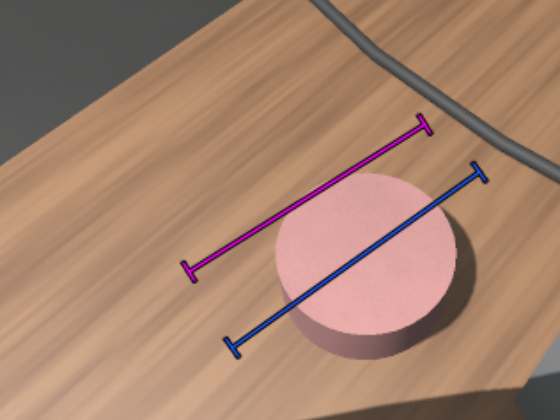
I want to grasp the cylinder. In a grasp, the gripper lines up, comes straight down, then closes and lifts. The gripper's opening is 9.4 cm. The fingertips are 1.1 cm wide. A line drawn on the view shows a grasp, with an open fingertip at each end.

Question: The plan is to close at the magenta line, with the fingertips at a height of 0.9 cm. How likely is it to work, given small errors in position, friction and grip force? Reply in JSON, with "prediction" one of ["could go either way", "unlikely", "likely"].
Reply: {"prediction": "unlikely"}
